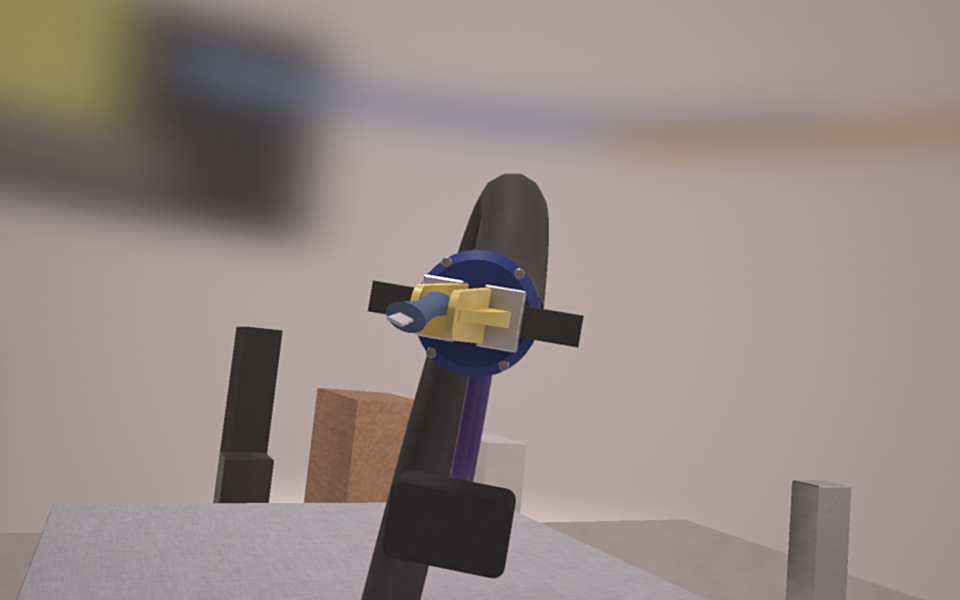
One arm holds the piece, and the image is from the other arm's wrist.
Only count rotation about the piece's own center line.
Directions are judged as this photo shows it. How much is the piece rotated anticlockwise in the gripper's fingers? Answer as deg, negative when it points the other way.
-17.8
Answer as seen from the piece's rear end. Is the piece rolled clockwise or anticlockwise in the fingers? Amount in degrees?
anticlockwise, 17.8 deg
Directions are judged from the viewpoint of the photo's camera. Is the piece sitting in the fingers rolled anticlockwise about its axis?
no
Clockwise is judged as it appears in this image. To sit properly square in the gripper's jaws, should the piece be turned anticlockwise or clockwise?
anticlockwise
